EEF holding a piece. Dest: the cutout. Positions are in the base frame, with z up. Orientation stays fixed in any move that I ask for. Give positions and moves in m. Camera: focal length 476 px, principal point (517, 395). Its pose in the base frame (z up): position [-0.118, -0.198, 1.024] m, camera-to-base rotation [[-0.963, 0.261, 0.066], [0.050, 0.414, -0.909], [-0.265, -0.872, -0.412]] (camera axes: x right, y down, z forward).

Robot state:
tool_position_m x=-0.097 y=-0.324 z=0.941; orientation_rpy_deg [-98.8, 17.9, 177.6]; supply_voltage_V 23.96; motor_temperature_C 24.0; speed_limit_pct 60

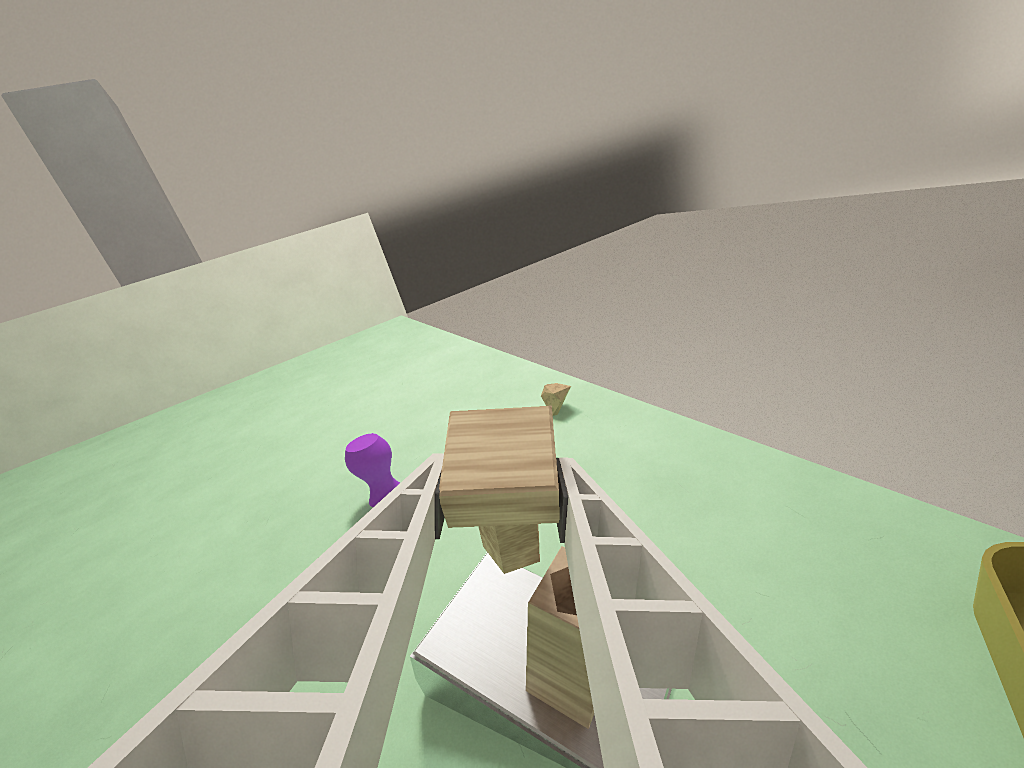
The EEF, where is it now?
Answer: x=-0.097 y=-0.324 z=0.941
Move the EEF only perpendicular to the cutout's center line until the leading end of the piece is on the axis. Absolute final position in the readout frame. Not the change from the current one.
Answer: x=-0.118 y=-0.309 z=0.933
